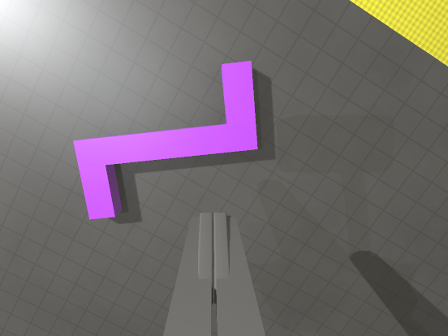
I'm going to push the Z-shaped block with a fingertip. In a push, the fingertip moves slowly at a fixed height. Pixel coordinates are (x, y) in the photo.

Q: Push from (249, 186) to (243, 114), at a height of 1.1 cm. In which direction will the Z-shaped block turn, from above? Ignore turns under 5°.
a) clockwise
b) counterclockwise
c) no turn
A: b
